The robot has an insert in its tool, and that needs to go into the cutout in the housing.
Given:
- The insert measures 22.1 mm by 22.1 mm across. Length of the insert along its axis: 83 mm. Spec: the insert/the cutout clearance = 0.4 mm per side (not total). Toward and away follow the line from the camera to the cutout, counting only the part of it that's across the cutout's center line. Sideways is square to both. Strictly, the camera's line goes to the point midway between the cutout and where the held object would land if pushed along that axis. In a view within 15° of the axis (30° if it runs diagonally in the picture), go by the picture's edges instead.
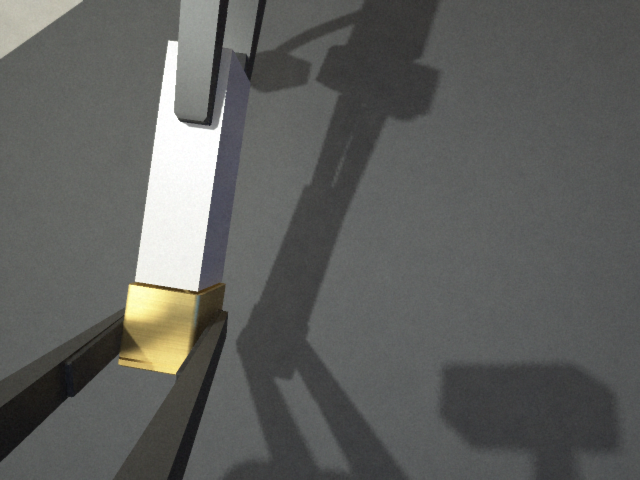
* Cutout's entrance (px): (182, 283)
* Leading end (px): (182, 281)
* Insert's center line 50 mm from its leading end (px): (201, 150)
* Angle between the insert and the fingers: 0°
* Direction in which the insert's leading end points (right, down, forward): [-0.15, 0.99, 0.02]
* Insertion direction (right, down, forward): [-0.15, 0.99, 0.02]
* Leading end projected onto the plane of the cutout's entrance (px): (182, 283)
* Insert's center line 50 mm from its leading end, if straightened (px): (201, 150)
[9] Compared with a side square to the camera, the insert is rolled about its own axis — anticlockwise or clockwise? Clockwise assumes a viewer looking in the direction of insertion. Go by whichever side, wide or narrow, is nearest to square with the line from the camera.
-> Clockwise
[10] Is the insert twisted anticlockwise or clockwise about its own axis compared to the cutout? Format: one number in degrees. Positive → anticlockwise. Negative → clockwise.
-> 0
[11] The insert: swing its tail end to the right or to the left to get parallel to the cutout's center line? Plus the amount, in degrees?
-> 0°
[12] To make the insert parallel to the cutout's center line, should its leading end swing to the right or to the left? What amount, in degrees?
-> 0°
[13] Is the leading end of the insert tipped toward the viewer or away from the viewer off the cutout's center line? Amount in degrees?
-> 0°
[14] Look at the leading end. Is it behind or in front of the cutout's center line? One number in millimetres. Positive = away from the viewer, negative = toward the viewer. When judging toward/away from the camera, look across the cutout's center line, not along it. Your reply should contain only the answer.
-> 0
